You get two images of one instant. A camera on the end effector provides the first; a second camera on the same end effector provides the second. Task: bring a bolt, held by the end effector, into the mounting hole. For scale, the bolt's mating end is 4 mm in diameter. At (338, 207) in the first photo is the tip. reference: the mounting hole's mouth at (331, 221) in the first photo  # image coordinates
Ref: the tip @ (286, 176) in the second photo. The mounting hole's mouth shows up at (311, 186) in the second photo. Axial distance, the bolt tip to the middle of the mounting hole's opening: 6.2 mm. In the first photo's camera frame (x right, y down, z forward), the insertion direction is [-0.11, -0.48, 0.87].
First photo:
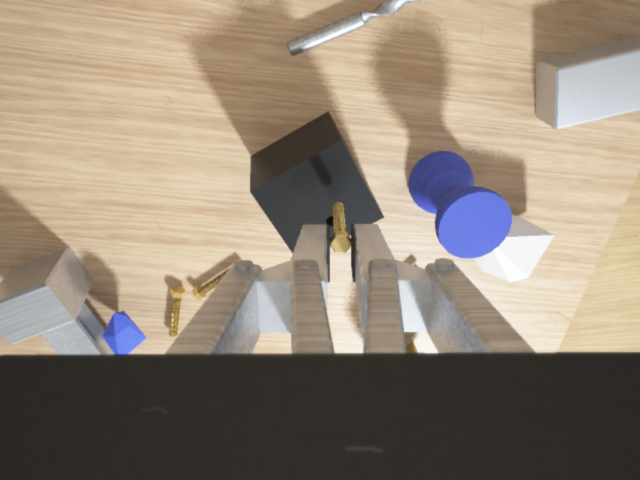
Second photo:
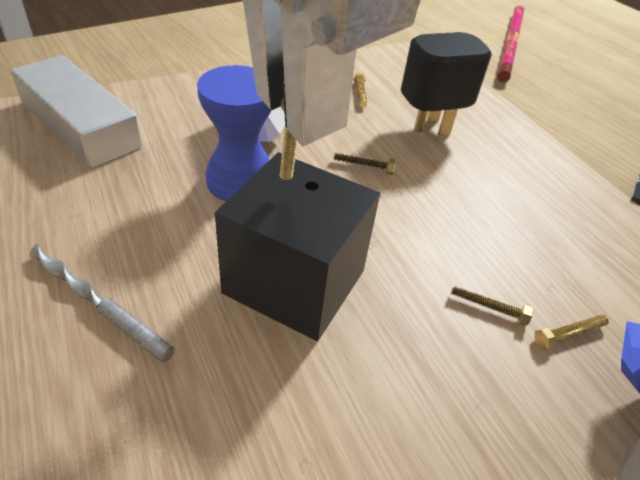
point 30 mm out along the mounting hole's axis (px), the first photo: (343, 262)
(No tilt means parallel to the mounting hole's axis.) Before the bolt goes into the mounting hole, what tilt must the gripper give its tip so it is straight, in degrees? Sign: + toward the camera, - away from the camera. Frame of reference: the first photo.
+2°
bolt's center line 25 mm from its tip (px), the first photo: (340, 240)
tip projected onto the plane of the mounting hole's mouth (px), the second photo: (285, 191)
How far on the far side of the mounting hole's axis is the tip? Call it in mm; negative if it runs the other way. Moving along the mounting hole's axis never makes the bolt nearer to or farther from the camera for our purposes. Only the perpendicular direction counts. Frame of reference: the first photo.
-8
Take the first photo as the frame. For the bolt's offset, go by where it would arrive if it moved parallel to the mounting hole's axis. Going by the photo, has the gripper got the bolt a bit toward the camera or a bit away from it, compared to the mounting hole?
A bit toward the camera, 8 mm.
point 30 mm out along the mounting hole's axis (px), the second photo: (319, 101)
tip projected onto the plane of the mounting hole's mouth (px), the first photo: (335, 199)
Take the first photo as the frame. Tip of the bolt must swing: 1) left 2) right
1
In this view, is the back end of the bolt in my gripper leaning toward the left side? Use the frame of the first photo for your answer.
Yes
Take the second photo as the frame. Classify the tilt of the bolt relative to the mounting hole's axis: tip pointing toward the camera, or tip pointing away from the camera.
away
